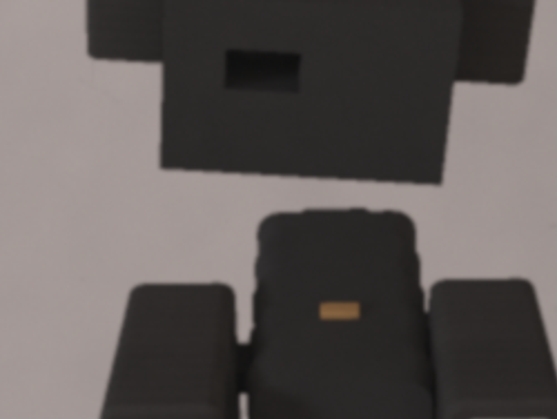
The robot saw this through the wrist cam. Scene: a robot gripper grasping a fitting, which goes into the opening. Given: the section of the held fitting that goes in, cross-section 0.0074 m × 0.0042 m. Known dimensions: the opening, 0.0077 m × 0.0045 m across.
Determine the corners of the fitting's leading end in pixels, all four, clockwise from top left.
[305, 208], [365, 207], [365, 236], [306, 237]
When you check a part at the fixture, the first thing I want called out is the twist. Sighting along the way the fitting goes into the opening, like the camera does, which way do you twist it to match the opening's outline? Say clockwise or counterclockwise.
clockwise
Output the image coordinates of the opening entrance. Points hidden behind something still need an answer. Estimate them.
[262, 71]
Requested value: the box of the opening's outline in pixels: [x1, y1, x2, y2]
[223, 48, 302, 93]
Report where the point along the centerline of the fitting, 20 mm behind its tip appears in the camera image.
[339, 335]
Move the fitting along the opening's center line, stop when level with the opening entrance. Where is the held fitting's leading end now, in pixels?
[335, 221]
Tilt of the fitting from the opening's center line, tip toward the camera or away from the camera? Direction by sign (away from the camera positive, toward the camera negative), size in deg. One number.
0
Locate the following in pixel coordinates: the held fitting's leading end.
[335, 222]
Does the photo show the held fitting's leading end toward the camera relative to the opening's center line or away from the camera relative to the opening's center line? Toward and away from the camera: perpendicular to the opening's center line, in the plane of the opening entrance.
away
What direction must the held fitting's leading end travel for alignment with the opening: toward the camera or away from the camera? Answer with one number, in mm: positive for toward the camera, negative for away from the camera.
17
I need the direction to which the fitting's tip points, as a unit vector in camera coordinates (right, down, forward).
[-0.02, -0.36, 0.93]
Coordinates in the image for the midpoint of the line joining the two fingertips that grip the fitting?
[333, 366]
